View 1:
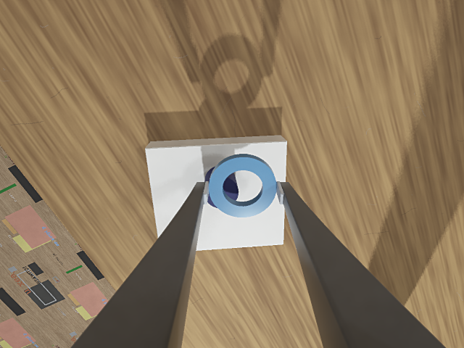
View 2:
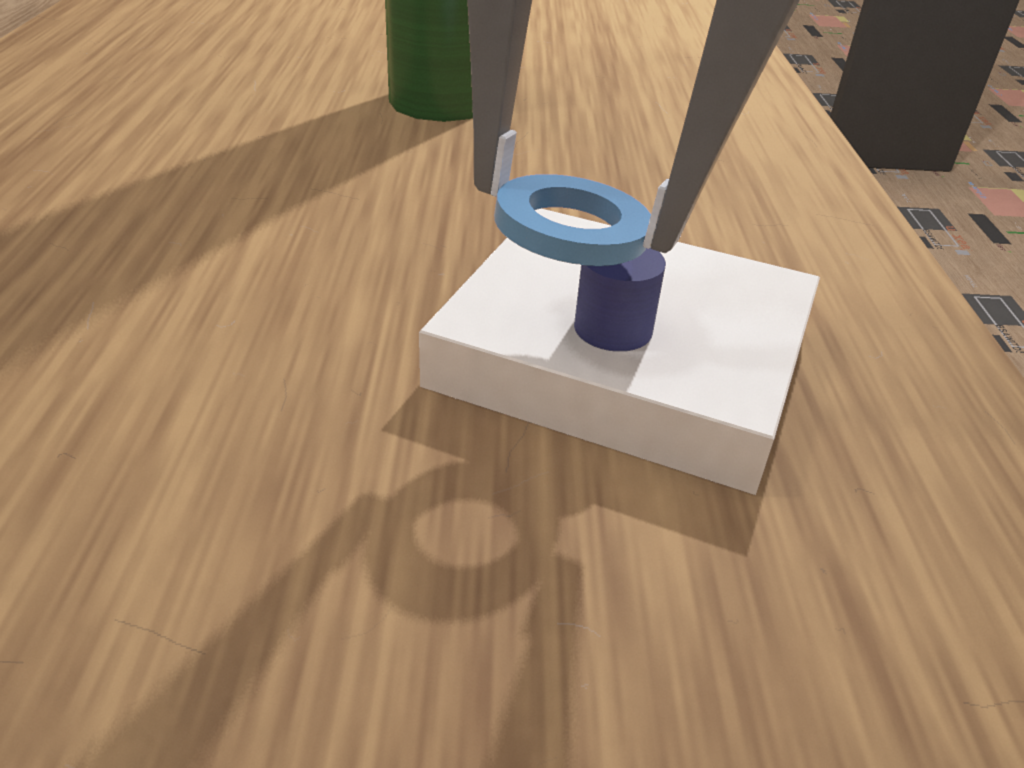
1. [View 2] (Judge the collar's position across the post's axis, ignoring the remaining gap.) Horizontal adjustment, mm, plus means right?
16.6 mm
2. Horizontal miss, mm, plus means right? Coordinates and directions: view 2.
-16.6 mm
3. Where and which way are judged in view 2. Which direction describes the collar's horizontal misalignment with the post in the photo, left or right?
Left
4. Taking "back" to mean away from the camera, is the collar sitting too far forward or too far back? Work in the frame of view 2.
too far forward
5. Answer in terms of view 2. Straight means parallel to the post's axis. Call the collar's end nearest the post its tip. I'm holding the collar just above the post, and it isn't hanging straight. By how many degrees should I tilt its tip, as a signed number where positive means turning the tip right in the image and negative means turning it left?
5°
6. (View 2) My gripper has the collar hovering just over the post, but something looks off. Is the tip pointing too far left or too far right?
Too far left.
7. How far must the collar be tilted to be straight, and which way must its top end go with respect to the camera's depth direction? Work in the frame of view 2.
3 degrees, top end toward the camera
